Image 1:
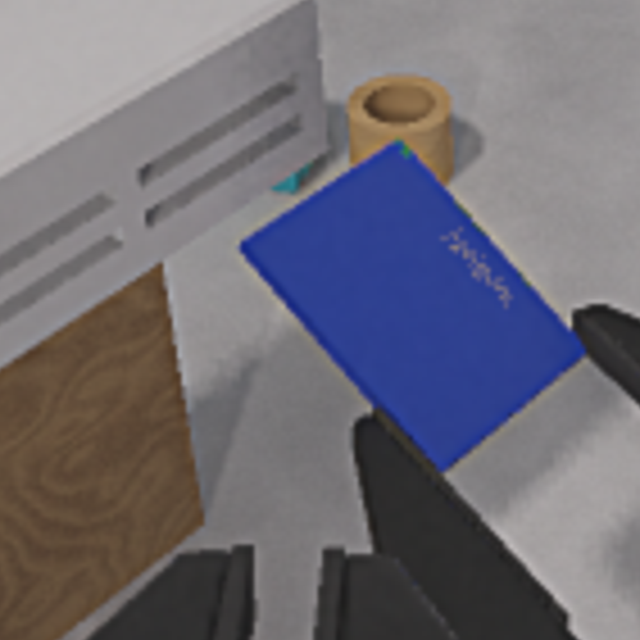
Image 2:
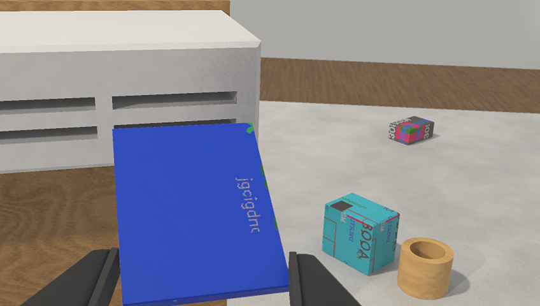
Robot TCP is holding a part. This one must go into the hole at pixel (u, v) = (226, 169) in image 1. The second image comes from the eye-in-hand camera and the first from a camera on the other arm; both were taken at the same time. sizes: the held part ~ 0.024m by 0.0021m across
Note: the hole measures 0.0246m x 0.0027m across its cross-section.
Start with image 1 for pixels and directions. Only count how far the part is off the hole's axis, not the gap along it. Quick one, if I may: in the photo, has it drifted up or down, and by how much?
Up, 3.0 mm
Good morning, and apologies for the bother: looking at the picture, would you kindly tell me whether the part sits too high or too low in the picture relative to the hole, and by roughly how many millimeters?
Too high, by 3.0 mm
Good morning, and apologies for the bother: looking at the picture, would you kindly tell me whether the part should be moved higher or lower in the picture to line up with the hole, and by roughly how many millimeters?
Lower, by 3.0 mm
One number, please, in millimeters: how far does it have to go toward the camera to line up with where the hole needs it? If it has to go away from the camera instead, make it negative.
-4.8 mm
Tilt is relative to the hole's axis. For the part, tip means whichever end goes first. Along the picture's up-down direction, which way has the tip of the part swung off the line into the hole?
Upward
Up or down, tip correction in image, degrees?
Down 19.7°
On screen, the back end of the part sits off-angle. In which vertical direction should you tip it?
Up
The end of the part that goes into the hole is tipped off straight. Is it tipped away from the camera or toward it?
toward
